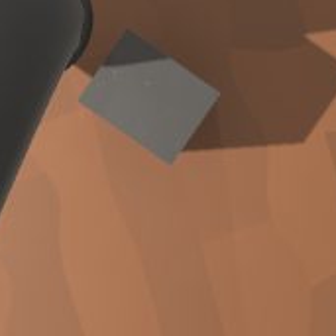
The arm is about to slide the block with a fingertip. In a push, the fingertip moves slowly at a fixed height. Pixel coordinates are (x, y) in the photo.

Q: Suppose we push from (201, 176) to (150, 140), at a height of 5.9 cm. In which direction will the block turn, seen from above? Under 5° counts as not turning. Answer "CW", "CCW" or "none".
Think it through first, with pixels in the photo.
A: In the photo, it goes mostly left.
The center of mass is at (148, 93).
The push's line passes below the center of mass.
Pushing left, below the center of mass, turns it clockwise.
Answer: CW
